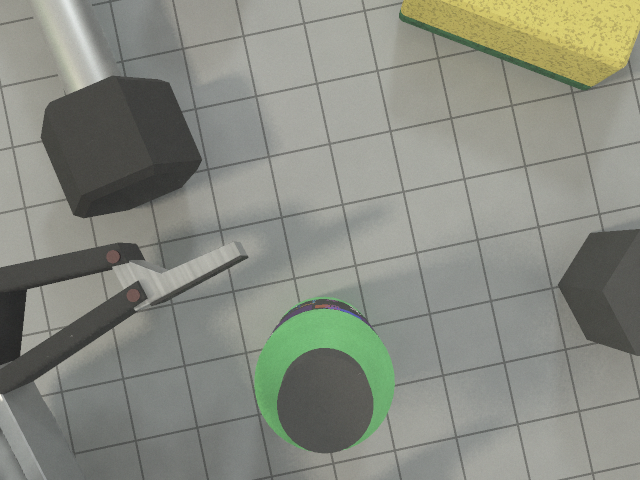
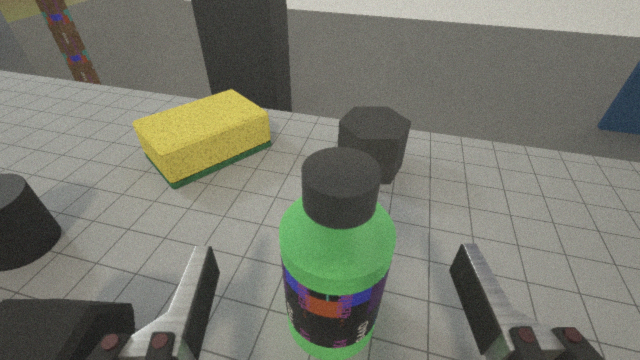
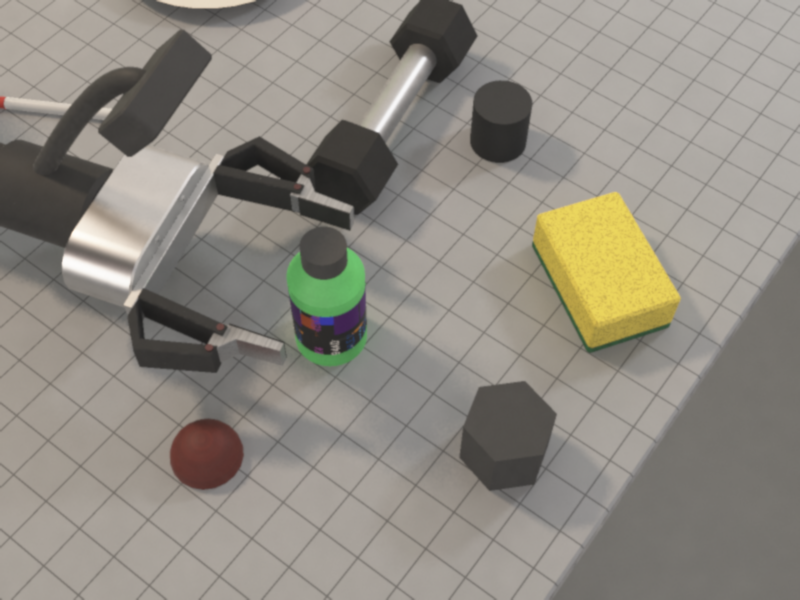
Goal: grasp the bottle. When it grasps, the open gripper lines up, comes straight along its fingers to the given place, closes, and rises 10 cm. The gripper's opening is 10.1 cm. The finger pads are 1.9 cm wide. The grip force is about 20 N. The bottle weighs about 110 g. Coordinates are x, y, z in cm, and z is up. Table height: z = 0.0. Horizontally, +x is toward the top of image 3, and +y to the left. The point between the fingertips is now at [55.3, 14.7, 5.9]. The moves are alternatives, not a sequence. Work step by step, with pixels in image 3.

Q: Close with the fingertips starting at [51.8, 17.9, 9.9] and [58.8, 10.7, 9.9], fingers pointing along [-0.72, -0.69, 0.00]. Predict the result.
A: Open fingertips: [256, 296] and [384, 199]
Their height above the table: 9.9 cm
Way in: clear.
The fingers overlap it by 1.2 cm from their tips.
Width at the pads: 2.7 cm
Once gripped, the pads press on it about 10° from head-on.
Weight: about 110 g
Center of mass: [328, 299]
The pads can hold that.
Answer: It's held firmly, and lifts cleanly.

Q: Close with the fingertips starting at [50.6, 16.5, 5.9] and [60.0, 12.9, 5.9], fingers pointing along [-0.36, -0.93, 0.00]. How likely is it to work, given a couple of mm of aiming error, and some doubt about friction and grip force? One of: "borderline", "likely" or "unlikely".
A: Open fingertips: [285, 349] and [349, 222]
Their height above the table: 5.9 cm
Way in: clear.
The fingers overlap it by 1.9 cm from their tips.
Width at the pads: 4.5 cm
Once gripped, the pads press on it about 15° from head-on.
Weight: about 110 g
Center of mass: [328, 299]
The pads can hold that.
Answer: likely
